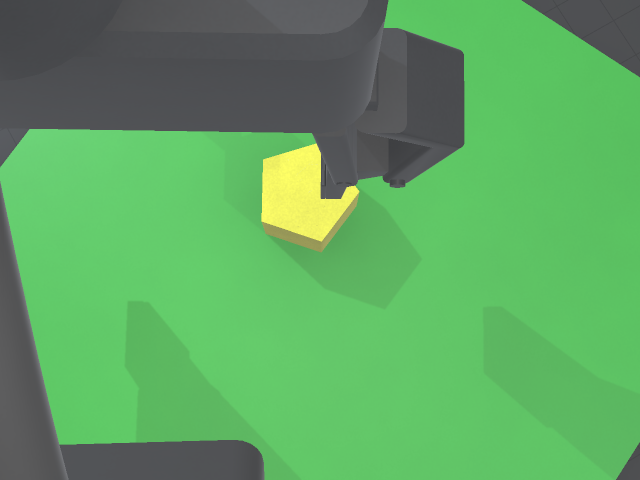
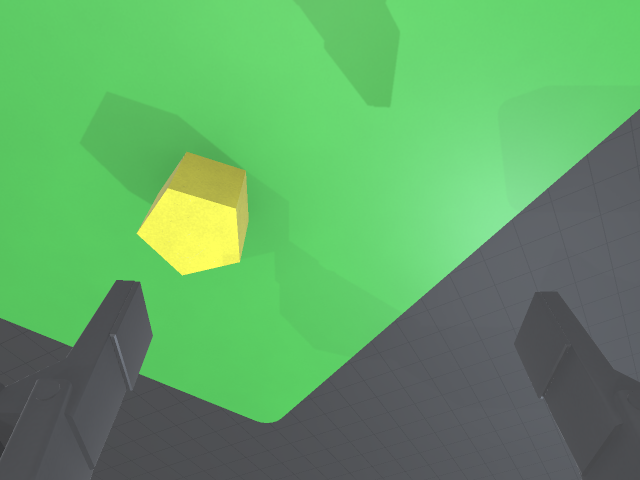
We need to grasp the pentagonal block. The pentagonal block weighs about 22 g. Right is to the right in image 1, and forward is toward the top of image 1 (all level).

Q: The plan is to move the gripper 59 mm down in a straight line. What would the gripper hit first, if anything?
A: The pentagonal block
